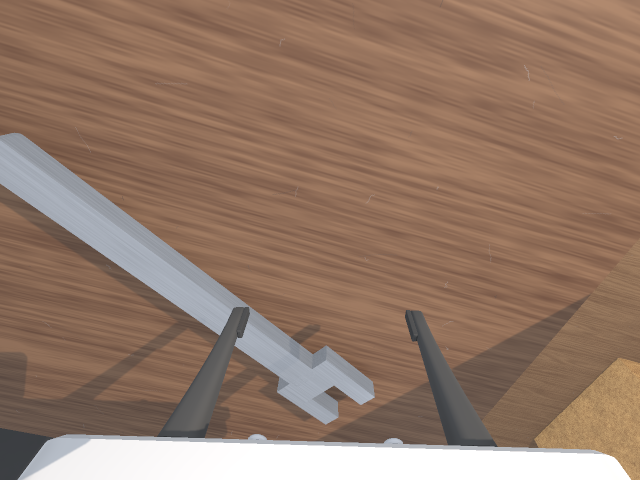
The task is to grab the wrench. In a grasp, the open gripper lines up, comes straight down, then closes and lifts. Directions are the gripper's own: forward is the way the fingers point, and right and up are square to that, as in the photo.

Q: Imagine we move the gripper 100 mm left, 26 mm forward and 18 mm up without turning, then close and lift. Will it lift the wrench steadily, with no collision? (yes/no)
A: no
